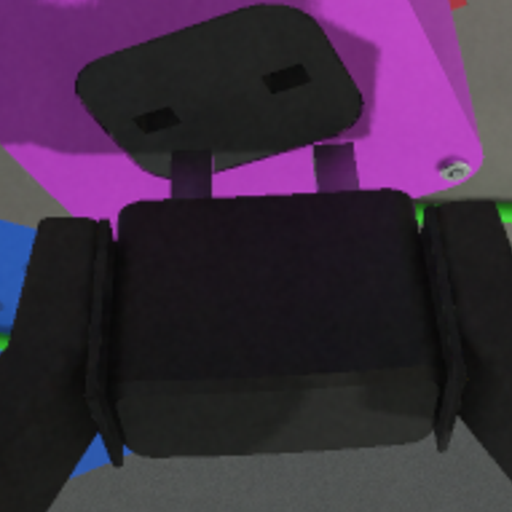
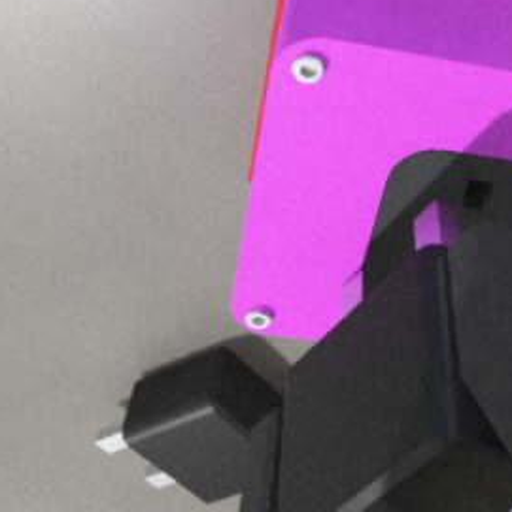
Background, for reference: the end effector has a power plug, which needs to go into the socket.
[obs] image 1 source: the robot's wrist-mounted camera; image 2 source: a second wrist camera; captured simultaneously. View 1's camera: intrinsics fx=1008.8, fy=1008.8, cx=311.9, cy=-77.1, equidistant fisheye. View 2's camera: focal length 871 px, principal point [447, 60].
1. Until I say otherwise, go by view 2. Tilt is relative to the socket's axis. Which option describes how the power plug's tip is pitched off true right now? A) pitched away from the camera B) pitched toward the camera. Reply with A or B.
B

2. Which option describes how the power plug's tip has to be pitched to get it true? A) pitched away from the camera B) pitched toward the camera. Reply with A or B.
A

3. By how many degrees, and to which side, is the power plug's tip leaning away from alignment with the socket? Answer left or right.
2 degrees, left

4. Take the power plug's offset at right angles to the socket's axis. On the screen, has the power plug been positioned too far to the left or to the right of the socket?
It has been positioned too far to the left.

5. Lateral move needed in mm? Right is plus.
11.5 mm

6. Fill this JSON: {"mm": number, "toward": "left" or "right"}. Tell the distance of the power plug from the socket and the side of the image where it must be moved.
{"mm": 11.5, "toward": "right"}

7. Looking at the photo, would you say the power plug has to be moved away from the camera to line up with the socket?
Yes

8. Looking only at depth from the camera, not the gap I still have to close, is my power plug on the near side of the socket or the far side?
It's on the near side.

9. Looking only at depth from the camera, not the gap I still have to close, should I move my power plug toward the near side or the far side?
Toward the far side.

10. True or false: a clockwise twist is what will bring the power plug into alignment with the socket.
False
